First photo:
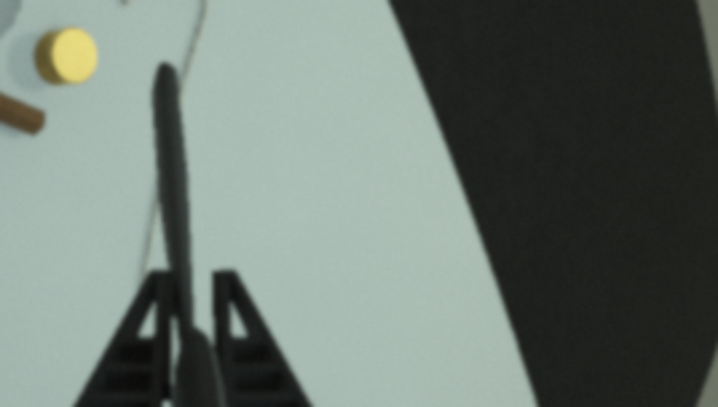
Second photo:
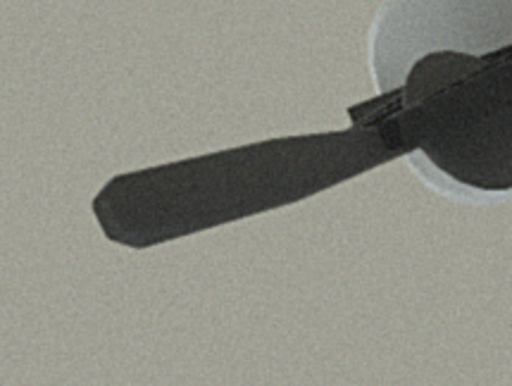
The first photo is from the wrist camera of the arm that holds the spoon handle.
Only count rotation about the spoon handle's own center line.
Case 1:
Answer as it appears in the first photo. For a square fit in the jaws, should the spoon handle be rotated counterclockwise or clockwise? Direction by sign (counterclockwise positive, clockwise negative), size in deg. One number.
12

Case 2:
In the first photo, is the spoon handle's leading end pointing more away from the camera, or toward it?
away

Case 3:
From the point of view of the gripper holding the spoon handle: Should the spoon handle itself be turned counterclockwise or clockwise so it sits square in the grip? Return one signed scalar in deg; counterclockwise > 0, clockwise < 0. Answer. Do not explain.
12
